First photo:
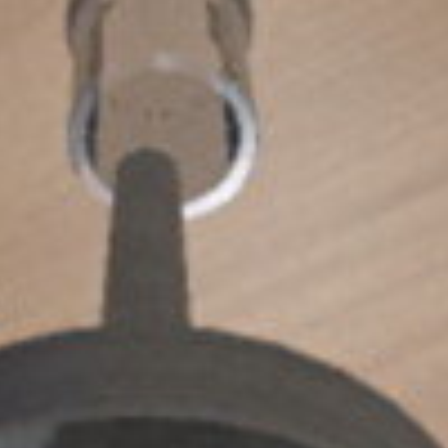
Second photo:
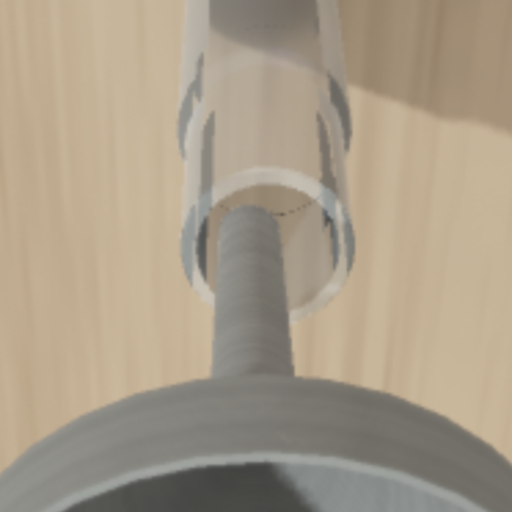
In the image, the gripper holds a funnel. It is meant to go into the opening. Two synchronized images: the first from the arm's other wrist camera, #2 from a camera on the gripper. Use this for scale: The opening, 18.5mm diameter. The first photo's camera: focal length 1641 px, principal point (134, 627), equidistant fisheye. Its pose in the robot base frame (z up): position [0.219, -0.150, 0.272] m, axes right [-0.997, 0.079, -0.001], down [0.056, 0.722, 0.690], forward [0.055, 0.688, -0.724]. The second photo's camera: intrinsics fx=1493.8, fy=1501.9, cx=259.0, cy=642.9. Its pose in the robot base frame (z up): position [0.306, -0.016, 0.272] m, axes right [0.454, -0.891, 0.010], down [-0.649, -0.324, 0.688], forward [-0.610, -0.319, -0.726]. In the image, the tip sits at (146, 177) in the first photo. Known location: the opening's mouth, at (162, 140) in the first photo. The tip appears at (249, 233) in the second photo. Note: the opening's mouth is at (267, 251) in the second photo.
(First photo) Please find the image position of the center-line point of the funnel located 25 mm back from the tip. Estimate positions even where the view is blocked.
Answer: (146, 287)
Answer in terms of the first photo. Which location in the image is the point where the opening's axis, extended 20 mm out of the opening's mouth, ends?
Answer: (165, 223)
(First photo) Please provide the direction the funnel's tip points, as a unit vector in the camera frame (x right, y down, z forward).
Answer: [0.01, -0.69, 0.73]
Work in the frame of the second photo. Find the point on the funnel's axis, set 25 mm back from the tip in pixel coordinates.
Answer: (251, 340)
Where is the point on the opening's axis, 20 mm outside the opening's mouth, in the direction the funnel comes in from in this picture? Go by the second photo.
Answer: (270, 335)
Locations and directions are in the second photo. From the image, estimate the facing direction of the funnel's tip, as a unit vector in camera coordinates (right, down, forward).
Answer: [-0.02, -0.68, 0.73]
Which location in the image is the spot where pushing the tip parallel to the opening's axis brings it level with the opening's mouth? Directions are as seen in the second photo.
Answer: (249, 225)
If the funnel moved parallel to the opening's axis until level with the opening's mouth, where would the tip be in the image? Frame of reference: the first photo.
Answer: (146, 169)
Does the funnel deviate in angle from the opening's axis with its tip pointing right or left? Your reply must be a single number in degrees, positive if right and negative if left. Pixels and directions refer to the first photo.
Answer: 0.5
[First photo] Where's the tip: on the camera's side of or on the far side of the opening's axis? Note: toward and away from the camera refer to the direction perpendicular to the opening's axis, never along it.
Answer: far side
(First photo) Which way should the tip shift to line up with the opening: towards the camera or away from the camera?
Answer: towards
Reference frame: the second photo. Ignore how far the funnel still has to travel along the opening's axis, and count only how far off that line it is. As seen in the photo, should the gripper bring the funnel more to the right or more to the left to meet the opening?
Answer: It should bring it more to the right.
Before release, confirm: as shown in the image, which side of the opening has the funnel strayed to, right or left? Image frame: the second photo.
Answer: Left
